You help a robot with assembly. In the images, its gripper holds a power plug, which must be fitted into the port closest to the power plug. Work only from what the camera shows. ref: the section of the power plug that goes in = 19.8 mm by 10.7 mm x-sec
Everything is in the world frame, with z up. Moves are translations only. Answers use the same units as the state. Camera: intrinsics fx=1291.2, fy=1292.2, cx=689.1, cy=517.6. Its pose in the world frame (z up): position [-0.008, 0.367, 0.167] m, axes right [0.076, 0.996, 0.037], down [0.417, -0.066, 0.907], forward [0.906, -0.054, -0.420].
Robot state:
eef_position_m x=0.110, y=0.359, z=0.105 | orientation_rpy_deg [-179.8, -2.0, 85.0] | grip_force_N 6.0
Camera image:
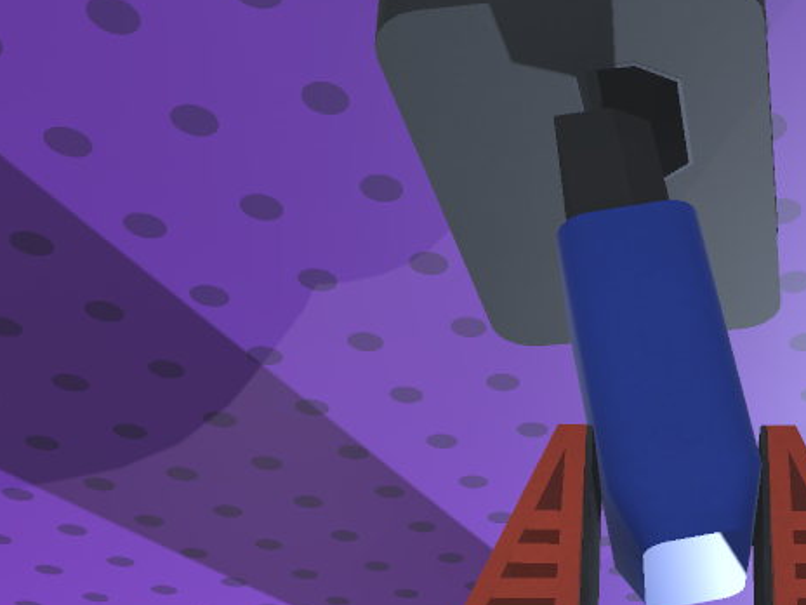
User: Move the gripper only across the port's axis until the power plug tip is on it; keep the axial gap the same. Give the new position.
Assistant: x=0.112, y=0.363, z=0.105
